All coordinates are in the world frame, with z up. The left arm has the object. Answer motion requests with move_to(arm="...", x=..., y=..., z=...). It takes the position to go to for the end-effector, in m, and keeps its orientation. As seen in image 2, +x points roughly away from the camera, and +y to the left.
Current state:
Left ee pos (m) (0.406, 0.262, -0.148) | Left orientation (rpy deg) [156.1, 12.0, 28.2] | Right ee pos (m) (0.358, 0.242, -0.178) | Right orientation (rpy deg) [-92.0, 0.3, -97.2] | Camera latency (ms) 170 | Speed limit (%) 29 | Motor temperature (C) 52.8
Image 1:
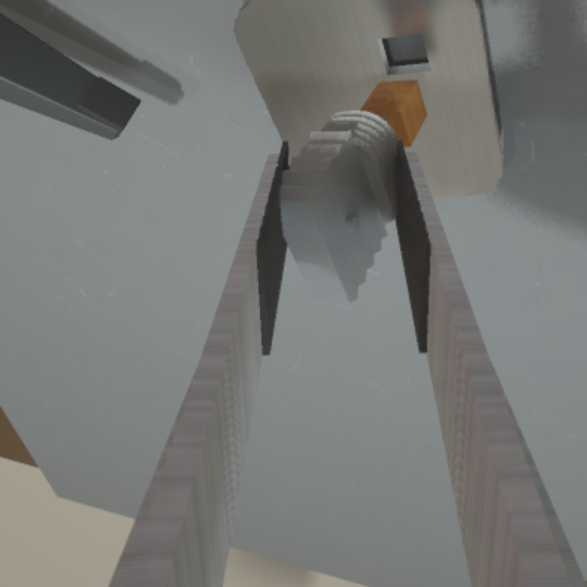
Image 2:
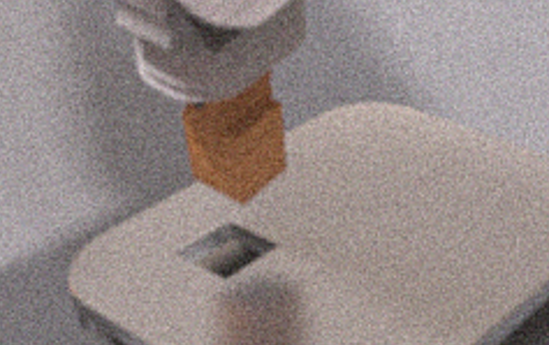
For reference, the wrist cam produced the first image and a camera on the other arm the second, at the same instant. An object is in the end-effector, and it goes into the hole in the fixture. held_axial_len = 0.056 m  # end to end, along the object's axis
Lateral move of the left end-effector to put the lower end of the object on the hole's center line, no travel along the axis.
move_to(arm="left", x=0.402, y=0.265, z=-0.148)
